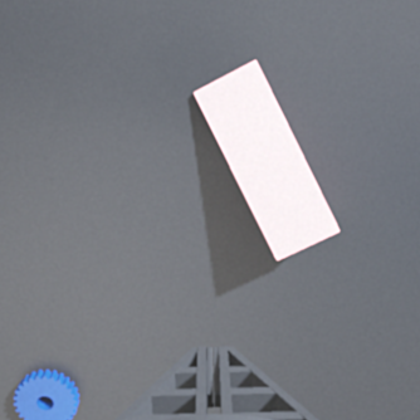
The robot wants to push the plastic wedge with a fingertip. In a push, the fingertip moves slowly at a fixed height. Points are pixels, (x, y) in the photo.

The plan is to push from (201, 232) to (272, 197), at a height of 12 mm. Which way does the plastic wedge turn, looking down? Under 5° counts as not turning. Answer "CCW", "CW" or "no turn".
CCW
